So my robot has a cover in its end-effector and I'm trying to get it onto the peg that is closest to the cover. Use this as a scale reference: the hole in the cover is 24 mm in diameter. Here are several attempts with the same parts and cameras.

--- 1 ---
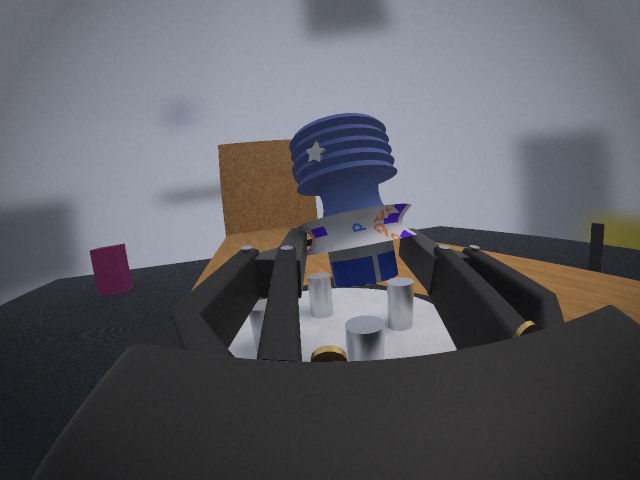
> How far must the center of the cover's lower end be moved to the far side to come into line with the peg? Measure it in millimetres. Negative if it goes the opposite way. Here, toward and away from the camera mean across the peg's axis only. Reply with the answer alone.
10.4

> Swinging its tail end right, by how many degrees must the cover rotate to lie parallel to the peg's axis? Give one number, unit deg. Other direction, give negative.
7

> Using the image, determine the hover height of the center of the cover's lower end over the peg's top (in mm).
30.6

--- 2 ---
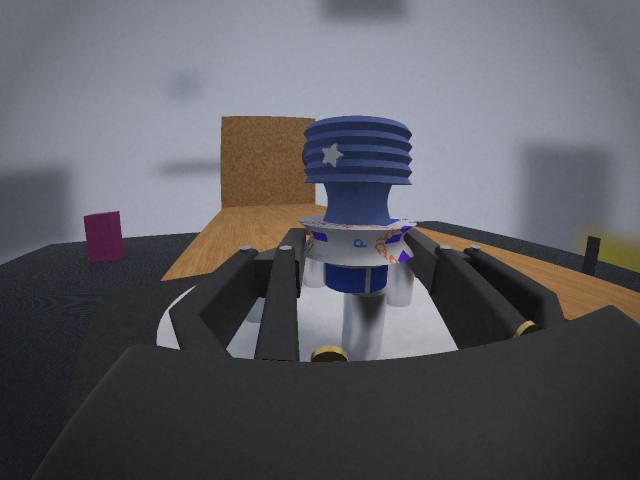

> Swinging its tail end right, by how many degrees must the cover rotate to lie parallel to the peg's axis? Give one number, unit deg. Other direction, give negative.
0

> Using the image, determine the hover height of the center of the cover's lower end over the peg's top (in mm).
3.5

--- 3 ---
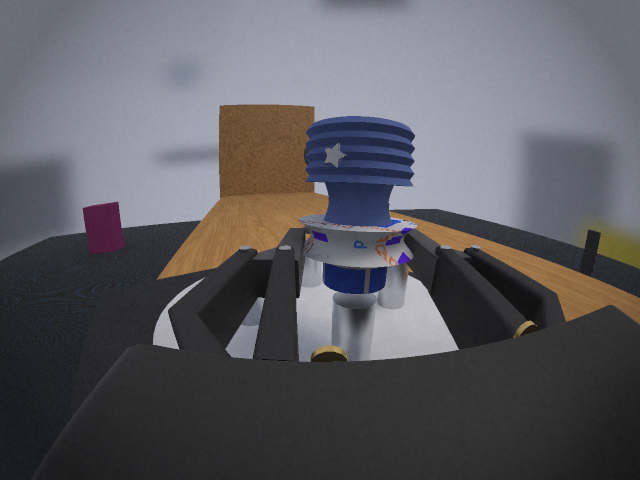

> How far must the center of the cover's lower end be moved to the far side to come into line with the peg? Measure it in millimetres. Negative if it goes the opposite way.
-2.2

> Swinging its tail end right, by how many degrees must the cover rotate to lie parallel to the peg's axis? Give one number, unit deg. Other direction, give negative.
-1

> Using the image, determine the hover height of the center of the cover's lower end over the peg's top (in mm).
8.5

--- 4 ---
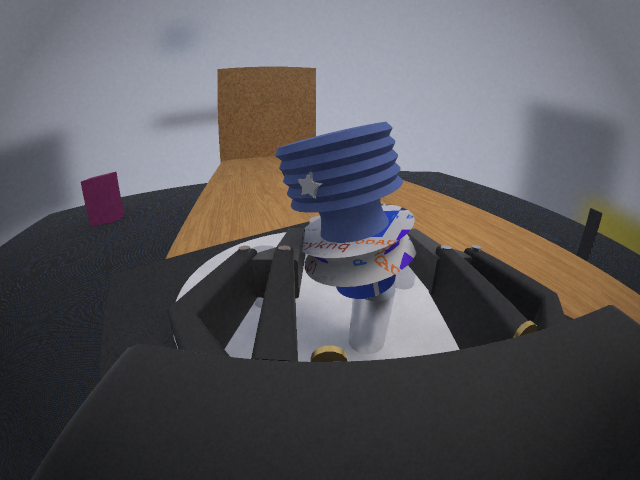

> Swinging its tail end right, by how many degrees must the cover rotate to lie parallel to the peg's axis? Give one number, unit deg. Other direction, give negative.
14

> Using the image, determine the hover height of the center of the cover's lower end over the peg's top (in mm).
5.3

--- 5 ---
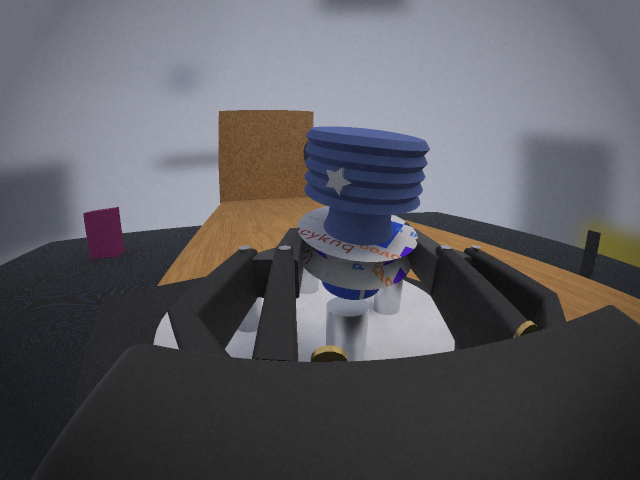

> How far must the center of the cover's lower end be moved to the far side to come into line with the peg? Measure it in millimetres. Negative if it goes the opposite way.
-6.4

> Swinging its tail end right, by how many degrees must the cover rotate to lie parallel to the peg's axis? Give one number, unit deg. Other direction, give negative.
-5

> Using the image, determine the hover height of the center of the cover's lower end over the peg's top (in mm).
12.5

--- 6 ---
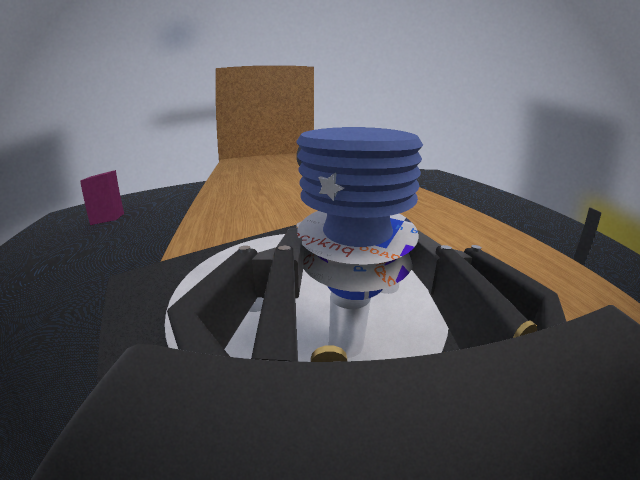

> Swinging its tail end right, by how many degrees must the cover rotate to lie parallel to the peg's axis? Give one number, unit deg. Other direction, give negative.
1

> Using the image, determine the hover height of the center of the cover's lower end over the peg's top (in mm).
11.4
